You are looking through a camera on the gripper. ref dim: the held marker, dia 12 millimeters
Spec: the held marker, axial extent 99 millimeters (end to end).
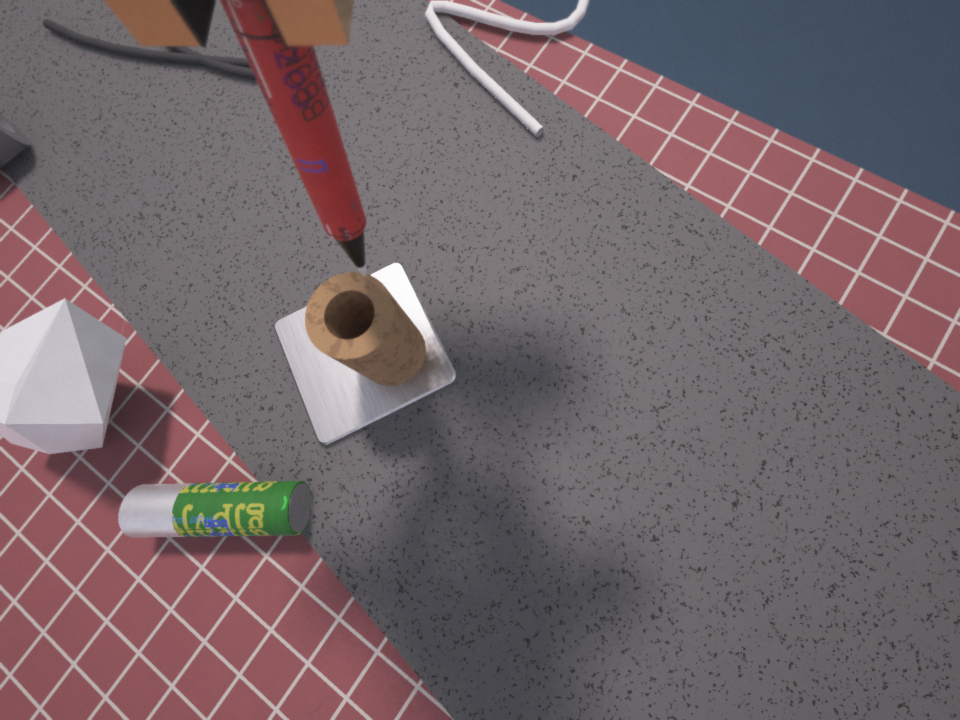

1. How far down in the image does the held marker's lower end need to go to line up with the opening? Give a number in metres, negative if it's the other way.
0.013

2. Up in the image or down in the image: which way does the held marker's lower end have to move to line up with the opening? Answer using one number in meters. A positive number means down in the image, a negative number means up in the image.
0.013

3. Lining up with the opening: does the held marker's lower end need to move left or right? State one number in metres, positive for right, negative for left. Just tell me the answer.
-0.005

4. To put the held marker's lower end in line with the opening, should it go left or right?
left

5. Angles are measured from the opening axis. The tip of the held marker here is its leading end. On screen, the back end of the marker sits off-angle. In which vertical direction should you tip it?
Down

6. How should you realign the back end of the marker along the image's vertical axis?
Tilt it down

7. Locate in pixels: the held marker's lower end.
(364, 274)

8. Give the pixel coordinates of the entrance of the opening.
(349, 314)

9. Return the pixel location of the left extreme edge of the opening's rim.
(324, 315)

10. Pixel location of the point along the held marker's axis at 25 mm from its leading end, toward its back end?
(347, 228)

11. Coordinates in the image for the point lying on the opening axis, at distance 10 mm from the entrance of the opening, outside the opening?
(337, 304)

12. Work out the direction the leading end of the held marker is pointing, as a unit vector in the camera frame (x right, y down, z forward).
[-0.04, 0.35, 0.94]

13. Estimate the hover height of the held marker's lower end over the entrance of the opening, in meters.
0.002

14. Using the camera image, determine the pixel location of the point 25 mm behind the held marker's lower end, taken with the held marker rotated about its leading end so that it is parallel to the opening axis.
(335, 238)

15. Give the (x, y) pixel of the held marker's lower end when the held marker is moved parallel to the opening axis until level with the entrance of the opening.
(366, 277)
